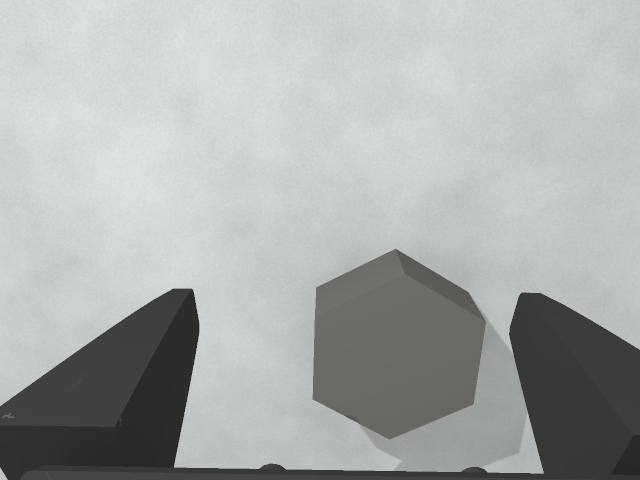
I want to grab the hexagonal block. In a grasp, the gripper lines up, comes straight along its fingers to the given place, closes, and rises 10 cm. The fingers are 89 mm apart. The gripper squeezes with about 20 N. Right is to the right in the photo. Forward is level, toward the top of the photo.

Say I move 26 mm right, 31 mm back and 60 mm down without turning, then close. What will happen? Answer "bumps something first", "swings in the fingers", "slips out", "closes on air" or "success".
success
